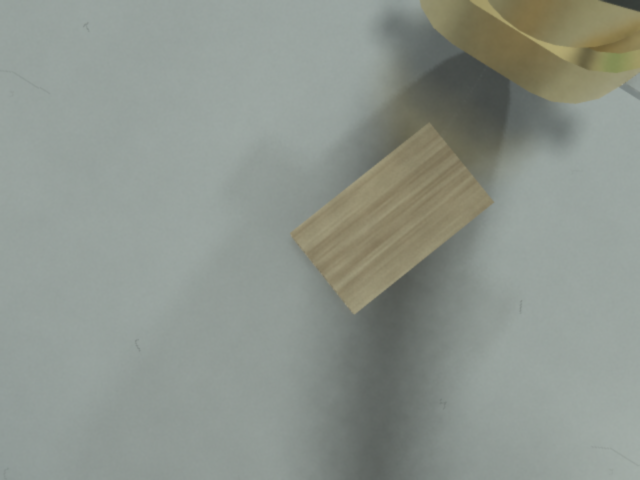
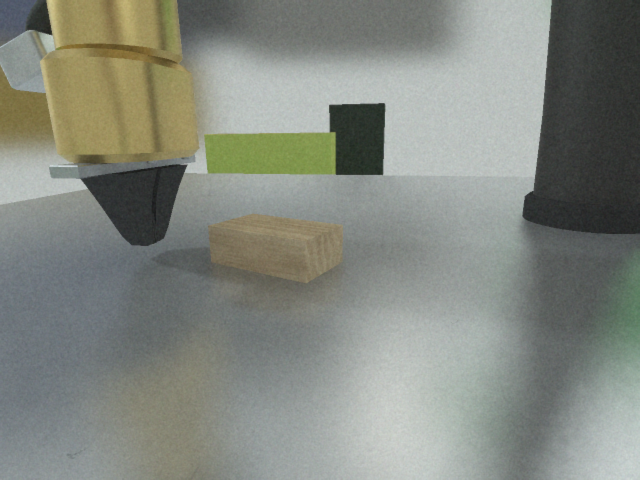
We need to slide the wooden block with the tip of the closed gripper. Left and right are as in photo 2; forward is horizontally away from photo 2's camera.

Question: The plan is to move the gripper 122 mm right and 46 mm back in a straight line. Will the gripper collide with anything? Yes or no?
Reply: Yes
